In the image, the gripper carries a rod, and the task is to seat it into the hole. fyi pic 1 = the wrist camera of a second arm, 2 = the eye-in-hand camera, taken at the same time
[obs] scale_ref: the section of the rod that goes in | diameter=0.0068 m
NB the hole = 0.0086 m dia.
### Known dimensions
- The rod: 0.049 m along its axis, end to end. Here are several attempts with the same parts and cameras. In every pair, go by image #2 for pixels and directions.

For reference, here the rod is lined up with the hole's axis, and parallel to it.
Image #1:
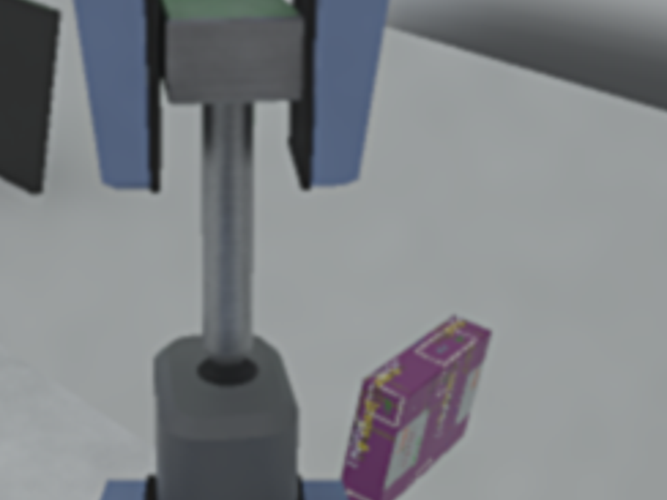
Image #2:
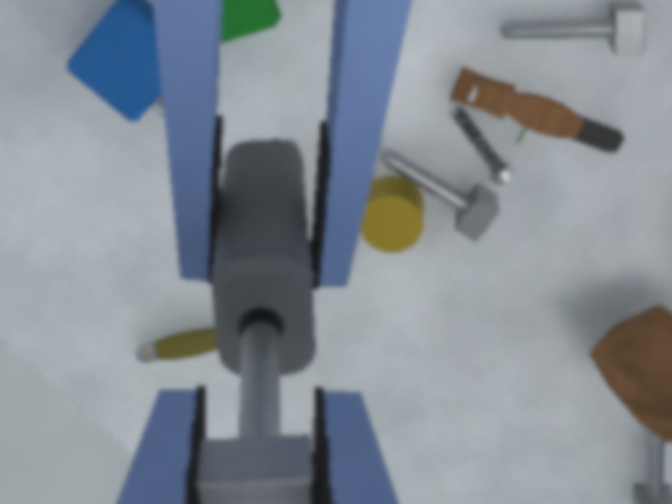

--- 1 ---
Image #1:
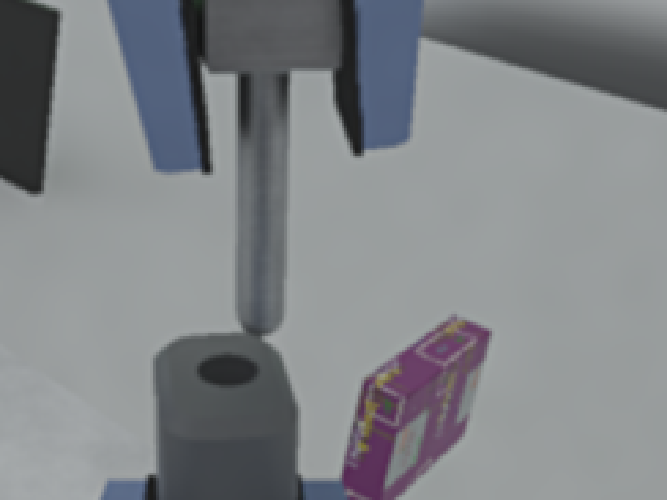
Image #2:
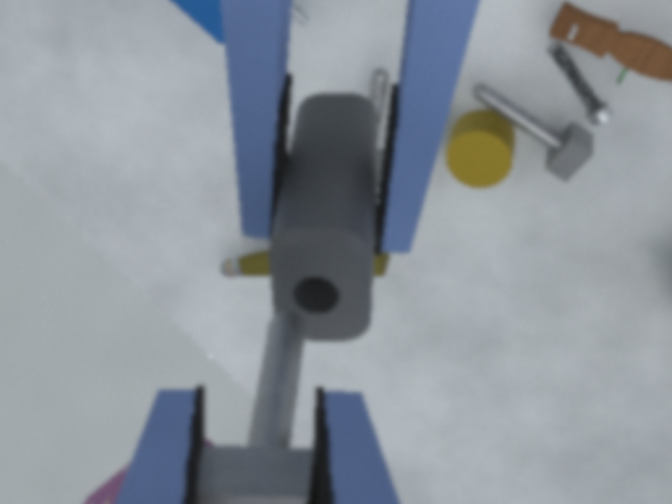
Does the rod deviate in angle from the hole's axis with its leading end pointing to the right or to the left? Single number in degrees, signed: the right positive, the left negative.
0
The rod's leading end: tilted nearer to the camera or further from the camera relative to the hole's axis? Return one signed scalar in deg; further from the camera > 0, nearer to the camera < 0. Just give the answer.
0
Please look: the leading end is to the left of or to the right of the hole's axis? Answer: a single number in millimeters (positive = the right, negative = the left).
-4
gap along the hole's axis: 4 mm

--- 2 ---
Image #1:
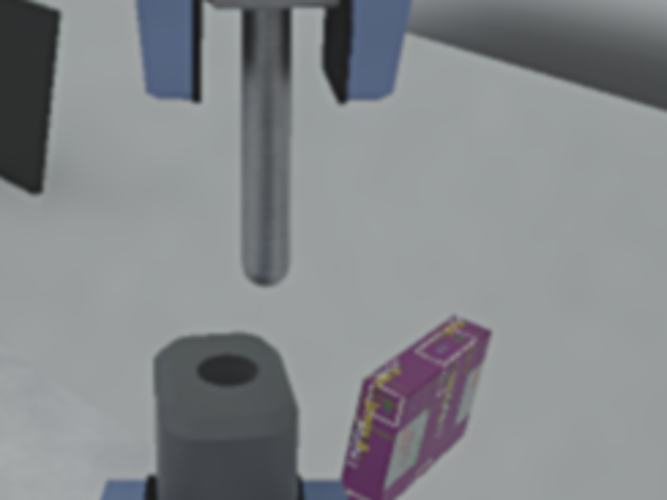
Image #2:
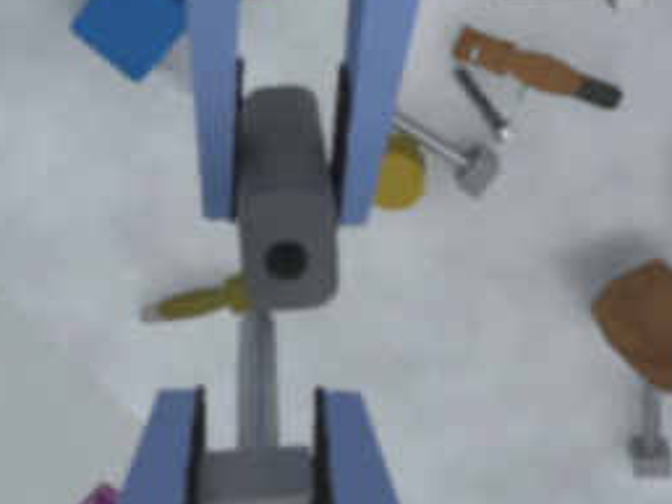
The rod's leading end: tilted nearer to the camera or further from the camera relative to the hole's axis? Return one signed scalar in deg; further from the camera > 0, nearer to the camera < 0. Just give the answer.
-6
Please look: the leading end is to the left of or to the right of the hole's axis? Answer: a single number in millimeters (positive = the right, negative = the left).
-6
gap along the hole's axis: 10 mm
